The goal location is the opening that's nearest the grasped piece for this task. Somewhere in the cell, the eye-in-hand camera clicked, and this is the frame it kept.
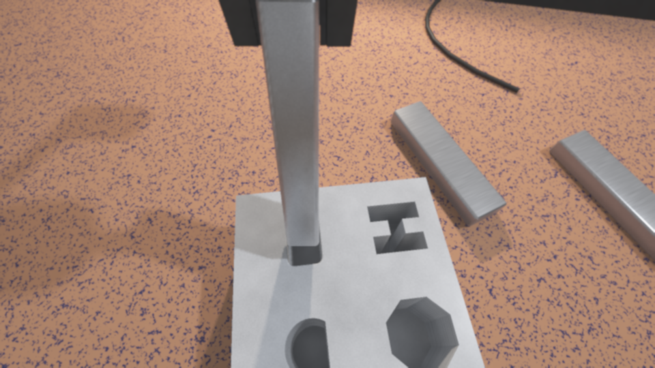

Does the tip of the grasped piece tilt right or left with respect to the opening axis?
left
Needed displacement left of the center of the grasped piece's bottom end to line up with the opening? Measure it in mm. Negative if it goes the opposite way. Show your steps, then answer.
Tip at (303, 223), opening at (303, 236)
Gap along the axis ≈ 14.9 mm
Pushed straight in, it lands at (305, 232)
Its miss has a component of 2.5 px right
Scale that way ≈ 1.55 px/mm
Offset = 2.5 / 1.55 = 1.6 mm
Answer: 1.6
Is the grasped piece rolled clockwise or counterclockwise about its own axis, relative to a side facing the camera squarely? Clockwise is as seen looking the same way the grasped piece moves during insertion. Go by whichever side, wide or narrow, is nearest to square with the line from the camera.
clockwise
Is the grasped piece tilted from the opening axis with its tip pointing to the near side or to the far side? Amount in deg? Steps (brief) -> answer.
If it were straight, the grasped piece would be seen about 22° from end-on
It's seen about 37° from end-on
Its back end leans 37 - 22 = 15° to the far side, so its tip points to the near side
Answer: 15° to the near side
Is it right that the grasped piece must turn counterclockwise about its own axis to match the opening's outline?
yes
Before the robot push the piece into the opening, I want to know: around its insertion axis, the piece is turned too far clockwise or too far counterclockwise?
Too far clockwise
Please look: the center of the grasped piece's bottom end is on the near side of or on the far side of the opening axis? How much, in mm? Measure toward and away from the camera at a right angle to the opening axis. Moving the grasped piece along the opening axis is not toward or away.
2.7 mm to the far side
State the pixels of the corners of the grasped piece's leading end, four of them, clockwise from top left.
(292, 204), (317, 204), (316, 245), (288, 245)
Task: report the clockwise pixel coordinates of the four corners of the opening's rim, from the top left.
(284, 212), (317, 209), (322, 262), (287, 266)
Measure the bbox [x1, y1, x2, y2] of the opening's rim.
[284, 209, 322, 266]
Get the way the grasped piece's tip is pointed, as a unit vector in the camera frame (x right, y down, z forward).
[-0.02, 0.70, 0.71]
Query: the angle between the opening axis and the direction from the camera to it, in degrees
20
